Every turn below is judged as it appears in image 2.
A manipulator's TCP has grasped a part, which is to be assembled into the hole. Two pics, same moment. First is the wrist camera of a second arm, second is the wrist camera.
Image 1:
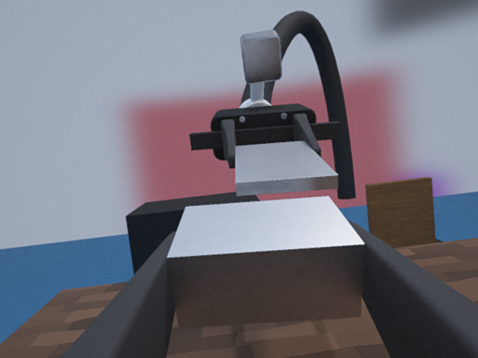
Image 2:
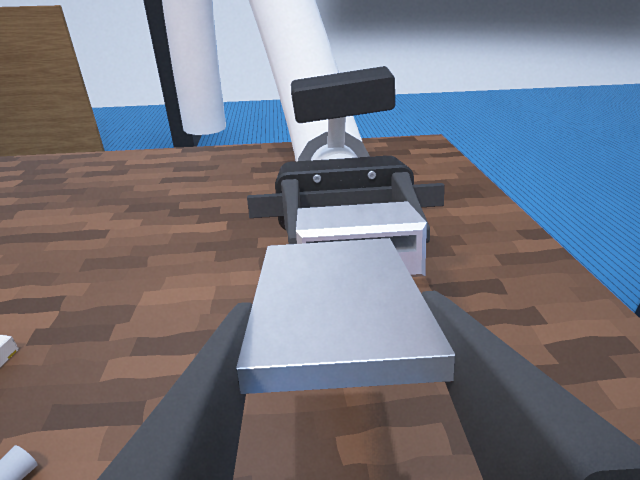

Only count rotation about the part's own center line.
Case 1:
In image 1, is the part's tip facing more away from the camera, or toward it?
Toward
